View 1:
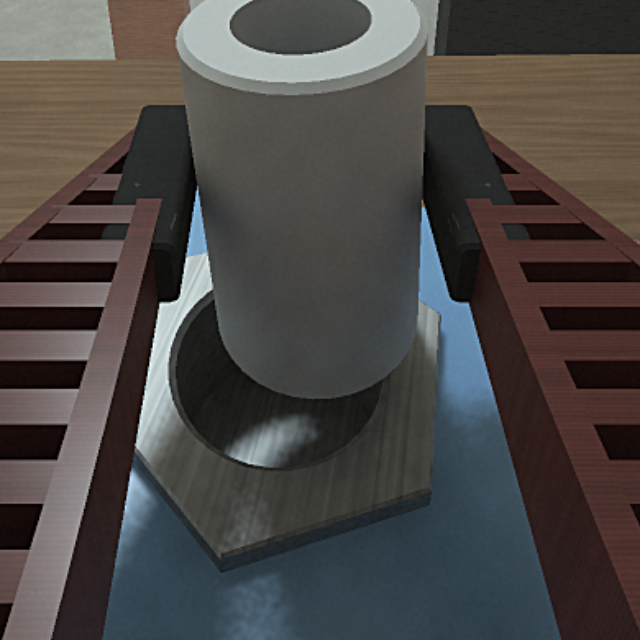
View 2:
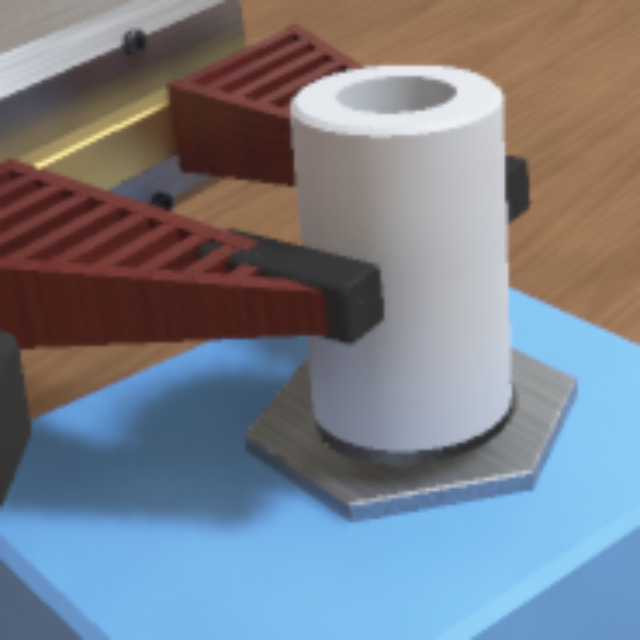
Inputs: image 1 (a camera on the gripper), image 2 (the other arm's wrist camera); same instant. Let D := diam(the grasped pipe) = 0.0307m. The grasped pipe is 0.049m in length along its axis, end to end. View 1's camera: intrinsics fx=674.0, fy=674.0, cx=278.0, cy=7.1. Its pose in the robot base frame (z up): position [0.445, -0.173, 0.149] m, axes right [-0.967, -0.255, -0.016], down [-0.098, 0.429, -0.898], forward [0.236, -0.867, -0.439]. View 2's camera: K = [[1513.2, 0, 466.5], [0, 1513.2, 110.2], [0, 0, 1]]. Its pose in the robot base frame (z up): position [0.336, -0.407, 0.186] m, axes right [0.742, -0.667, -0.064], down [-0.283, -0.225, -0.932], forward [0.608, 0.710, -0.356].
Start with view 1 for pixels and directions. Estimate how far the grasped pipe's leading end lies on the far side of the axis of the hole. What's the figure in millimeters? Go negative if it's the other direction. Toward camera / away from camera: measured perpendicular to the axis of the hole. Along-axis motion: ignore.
4.6
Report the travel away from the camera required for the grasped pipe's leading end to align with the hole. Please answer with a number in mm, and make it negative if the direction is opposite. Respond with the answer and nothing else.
-4.6
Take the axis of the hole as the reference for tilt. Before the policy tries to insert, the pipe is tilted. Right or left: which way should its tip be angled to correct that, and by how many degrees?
Left, 3 degrees
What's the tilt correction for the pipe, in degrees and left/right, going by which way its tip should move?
3° left
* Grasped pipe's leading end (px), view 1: [316, 303]
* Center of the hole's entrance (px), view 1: [279, 354]
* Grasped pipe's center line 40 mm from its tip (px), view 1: [304, 84]
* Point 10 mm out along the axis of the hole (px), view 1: [278, 308]
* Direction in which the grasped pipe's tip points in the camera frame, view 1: [0.07, 0.90, 0.44]
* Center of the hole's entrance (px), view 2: [413, 404]
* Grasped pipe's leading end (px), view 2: [412, 398]
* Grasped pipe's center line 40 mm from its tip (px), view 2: [399, 155]
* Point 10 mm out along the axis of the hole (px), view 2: [408, 349]
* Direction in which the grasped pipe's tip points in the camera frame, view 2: [0.03, 0.95, 0.32]
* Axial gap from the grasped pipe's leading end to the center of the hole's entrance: 5.7 mm
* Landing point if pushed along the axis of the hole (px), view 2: [415, 429]
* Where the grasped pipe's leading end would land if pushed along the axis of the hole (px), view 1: [316, 329]
